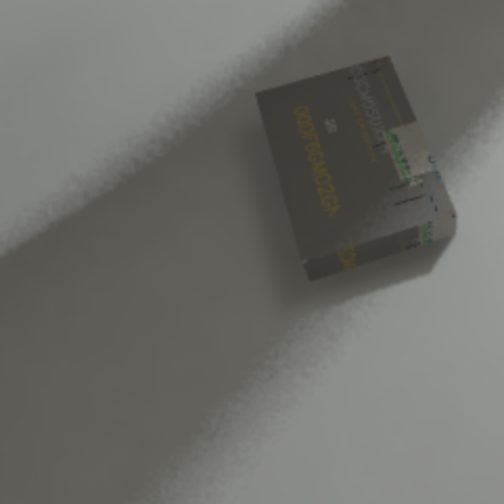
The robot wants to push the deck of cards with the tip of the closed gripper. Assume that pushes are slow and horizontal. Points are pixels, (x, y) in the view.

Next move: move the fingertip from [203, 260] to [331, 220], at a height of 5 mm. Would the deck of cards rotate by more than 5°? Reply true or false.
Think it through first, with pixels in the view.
In the view, it goes mostly right.
The center of mass is at [351, 160]. Projected to the push's height, it's at [352, 165].
The push's line passes below the center of mass.
Pushing right, below the center of mass, turns it counterclockwise.
Answer: true
